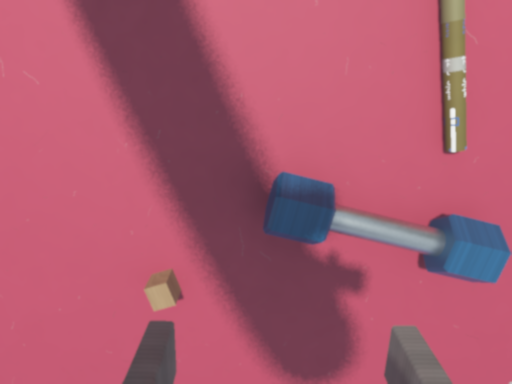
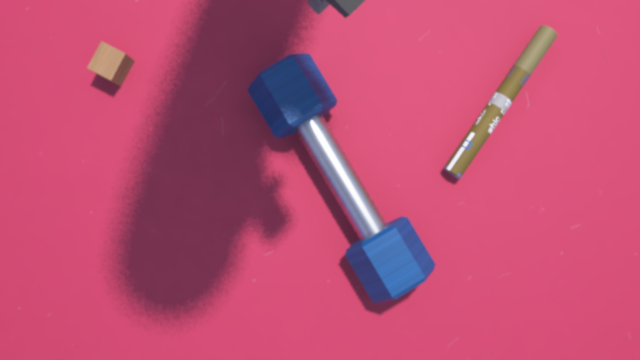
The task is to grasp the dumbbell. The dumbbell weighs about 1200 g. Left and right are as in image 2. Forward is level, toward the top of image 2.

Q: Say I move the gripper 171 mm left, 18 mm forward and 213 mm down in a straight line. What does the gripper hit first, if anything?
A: The block
